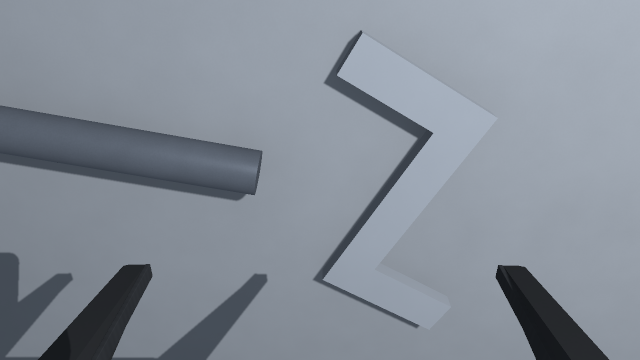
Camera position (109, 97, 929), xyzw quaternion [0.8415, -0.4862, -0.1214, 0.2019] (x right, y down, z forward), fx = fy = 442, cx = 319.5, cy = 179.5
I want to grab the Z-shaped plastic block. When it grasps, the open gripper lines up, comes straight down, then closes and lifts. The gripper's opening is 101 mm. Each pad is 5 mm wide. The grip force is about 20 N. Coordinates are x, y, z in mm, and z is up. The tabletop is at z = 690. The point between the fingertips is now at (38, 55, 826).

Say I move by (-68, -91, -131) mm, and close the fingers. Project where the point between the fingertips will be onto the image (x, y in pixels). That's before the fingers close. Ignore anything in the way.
(391, 268)

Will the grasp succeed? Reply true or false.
true
